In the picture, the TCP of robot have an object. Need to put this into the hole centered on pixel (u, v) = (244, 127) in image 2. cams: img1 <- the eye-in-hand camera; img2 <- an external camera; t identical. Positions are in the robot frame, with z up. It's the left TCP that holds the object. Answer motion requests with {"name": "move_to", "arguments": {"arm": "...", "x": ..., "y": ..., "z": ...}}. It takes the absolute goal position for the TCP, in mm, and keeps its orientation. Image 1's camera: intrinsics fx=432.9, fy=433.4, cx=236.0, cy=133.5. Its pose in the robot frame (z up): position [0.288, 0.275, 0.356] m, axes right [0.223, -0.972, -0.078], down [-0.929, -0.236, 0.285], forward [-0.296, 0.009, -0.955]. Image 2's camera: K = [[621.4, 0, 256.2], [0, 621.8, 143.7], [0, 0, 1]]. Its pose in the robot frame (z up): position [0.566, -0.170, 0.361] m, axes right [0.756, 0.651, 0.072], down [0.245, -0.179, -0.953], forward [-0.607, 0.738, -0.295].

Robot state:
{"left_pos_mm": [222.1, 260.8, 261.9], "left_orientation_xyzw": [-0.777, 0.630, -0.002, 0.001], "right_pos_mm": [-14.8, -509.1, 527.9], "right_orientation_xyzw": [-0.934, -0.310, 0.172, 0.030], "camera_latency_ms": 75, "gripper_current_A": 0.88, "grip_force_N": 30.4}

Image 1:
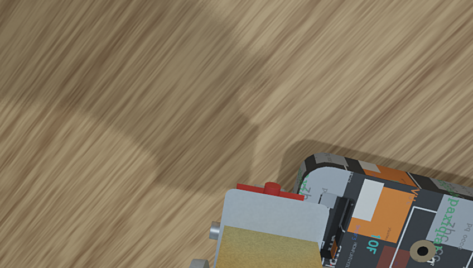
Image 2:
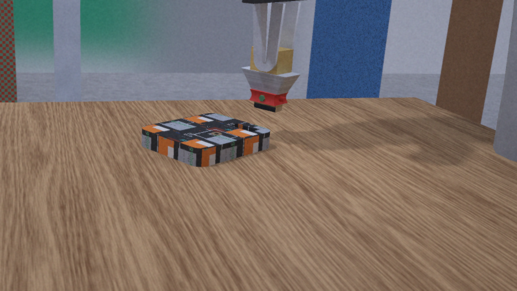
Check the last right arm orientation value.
[-0.934, -0.310, 0.172, 0.030]
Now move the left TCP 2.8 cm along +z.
{"name": "move_to", "arguments": {"arm": "left", "x": 222.1, "y": 260.8, "z": 289.9}}
